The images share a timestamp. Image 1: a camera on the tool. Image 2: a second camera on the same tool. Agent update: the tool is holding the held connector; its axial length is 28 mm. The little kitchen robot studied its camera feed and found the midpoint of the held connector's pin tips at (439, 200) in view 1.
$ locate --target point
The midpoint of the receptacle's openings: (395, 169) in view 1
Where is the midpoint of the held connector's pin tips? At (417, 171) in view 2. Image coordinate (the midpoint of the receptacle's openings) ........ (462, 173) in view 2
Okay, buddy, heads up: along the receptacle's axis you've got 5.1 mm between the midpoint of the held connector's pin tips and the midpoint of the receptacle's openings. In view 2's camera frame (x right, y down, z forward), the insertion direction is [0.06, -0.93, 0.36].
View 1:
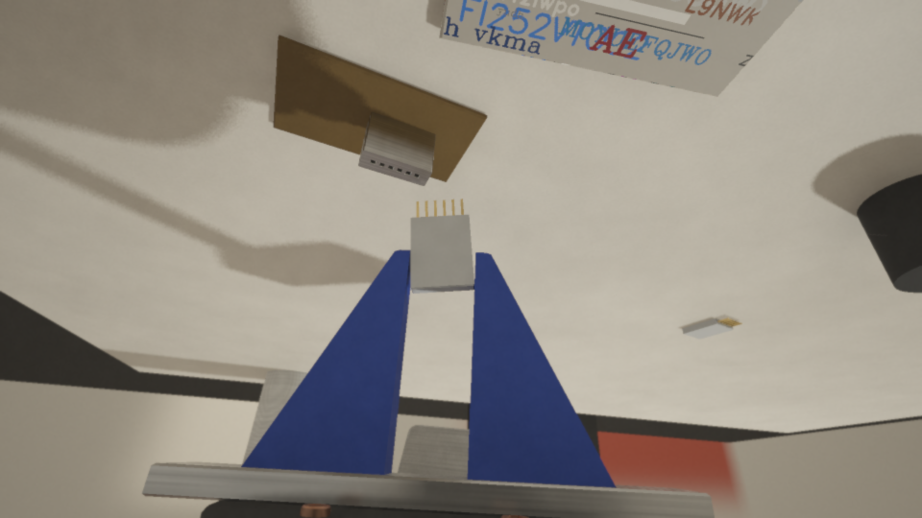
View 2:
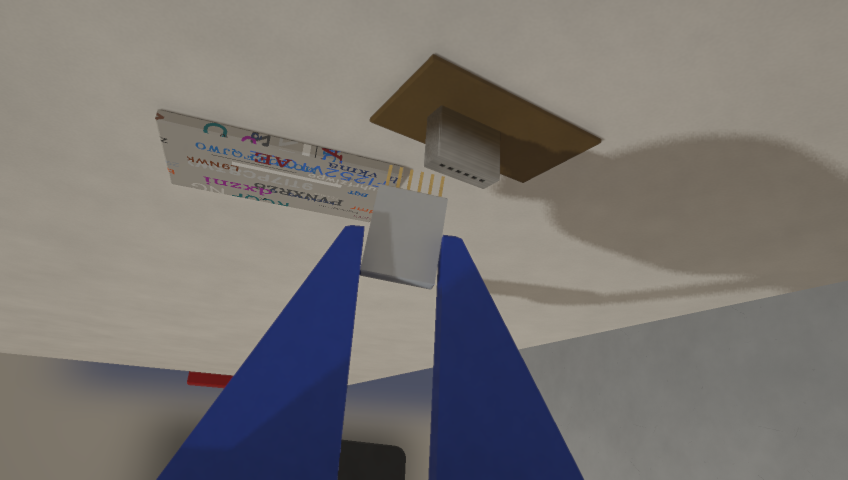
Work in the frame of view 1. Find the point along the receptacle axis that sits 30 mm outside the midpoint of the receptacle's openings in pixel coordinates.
(380, 262)
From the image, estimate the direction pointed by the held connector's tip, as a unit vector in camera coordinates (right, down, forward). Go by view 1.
[-0.06, -0.89, 0.46]
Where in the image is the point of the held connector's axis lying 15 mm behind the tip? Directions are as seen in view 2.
(406, 227)
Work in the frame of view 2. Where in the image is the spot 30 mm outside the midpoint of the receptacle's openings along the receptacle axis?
(457, 285)
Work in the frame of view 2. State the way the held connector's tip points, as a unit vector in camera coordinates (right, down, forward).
[0.16, -0.90, 0.40]
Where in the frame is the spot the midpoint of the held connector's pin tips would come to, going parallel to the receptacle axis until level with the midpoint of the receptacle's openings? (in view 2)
(418, 153)
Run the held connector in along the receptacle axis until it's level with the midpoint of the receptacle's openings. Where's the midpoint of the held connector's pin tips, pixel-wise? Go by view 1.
(440, 187)
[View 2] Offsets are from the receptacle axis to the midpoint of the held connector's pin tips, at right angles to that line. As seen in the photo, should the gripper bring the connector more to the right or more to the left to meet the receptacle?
It should bring it more to the right.
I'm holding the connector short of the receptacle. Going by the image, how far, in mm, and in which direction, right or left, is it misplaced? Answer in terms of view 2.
11 mm, left
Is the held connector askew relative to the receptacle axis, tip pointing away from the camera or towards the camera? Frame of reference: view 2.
Away
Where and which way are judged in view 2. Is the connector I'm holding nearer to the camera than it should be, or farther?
It's nearer than it should be.
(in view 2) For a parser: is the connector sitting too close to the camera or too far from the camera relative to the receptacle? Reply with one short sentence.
It is too close to the camera.
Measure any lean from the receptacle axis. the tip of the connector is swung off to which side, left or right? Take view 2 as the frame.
right
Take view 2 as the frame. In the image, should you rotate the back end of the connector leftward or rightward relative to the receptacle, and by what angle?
Rightward, 5.3°
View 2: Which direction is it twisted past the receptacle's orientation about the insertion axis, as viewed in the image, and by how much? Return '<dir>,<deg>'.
counterclockwise,24.5
